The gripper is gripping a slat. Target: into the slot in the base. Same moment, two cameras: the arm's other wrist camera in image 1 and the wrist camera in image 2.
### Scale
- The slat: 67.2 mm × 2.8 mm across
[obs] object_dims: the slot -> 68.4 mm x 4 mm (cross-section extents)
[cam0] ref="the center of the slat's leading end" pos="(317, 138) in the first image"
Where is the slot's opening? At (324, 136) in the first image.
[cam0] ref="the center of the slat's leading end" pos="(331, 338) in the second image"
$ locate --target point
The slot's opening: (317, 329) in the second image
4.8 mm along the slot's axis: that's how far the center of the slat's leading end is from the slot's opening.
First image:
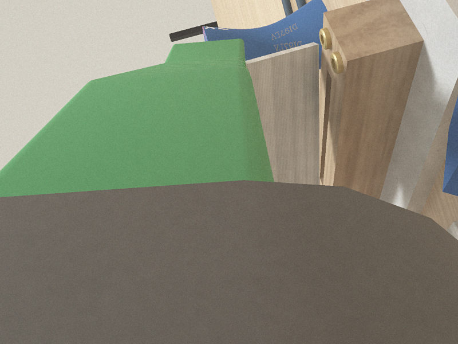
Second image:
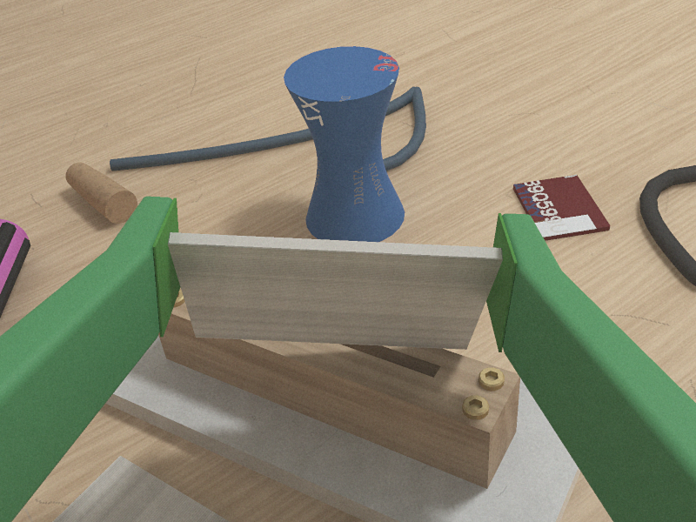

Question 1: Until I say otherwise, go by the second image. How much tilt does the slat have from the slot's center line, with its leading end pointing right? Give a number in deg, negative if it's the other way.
-4
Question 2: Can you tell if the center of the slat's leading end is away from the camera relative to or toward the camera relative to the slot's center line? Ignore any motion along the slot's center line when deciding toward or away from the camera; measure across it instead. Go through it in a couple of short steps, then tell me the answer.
The second image: leading end at (331, 338), slot at (317, 329)
The first image: leading end at (317, 138), slot at (324, 136)
Let g be the gap along the axis, d the offset away from the second image's camera, and s the offset to the right in the second image
s ≈ 3.2 mm
In the second image it looks -2.7 mm out along the axis: 0.71 g + 0.7 d - 0.01 s = -2.7
In the first image it looks 2.7 mm out along the axis: 0.98 g + 0.2 d - 0.08 s = 2.7
Solving: g = 4.8 mm, d = -8.7 mm
Final answer: Toward
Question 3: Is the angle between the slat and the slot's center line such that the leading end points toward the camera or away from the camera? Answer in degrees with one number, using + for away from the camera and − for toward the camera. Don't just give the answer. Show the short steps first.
Leading end at (331, 338)
30 mm back along its center line: (334, 281)
If it were straight, that would be at (319, 245)
The difference has a component of 31.2 px toward the camera
At about 2.9 px/mm, that's 31.2 / 2.9 = 10.8 mm
Its back end leans asin(10.8 / 30) = 21° that way, so its leading end points away from the camera
Final answer: 21
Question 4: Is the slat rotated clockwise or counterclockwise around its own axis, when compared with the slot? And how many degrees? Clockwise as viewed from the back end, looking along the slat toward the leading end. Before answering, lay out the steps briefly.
Across its leading end, its midline runs from (197, 332) to (465, 344)
Matched to the slot, that would run from (218, 279) to (452, 402)
So it's rolled about 27° counterclockwise
Final answer: Counterclockwise, 27°
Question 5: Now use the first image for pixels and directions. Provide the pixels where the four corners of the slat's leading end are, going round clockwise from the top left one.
(313, 42), (319, 44), (320, 220), (315, 216)
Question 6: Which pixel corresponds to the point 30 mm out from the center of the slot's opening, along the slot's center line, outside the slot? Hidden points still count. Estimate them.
(244, 157)
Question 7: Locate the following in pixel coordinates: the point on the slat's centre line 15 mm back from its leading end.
(281, 151)
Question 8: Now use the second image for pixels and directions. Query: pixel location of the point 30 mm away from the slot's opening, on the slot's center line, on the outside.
(304, 240)
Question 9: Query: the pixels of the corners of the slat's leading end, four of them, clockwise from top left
(197, 327), (465, 339), (465, 349), (196, 337)
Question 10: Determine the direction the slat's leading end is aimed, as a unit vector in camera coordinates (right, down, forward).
[-0.04, 0.49, 0.87]
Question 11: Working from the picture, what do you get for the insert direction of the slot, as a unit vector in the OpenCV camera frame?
[0.08, 0.76, 0.64]
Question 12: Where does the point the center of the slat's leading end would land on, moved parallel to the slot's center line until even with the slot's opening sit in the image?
(333, 352)
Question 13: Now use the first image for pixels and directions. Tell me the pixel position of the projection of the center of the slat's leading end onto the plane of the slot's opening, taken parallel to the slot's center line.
(330, 135)
